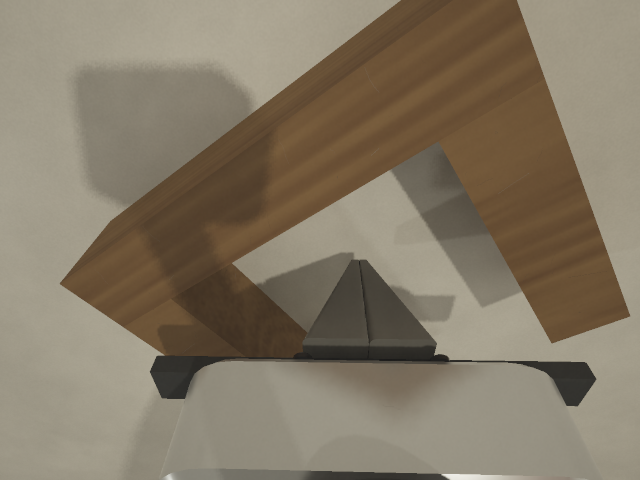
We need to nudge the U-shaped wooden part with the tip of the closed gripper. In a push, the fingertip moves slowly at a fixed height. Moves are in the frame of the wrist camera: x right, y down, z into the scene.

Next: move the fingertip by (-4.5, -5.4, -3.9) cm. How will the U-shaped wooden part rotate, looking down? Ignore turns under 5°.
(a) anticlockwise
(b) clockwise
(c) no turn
c
